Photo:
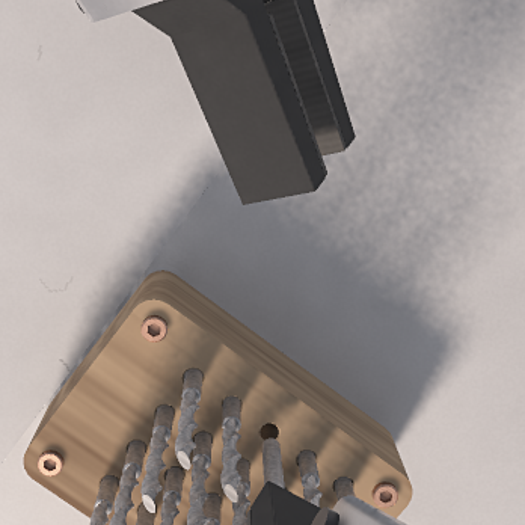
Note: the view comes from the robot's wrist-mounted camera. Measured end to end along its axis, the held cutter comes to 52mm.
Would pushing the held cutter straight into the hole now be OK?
Yes. It's lined up and straight, so push it straight in.
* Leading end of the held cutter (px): [270, 446]
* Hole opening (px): [269, 432]
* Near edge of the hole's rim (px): [268, 423]
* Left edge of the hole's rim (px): [259, 433]
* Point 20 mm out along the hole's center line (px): [273, 475]
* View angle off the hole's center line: 22.6°
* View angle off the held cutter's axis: 23.5°
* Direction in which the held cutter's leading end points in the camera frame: [0.01, -0.22, 0.97]
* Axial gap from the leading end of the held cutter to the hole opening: 7 mm
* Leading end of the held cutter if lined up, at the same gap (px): [270, 446]
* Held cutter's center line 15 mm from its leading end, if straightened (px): [273, 479]
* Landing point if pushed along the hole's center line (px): [269, 433]
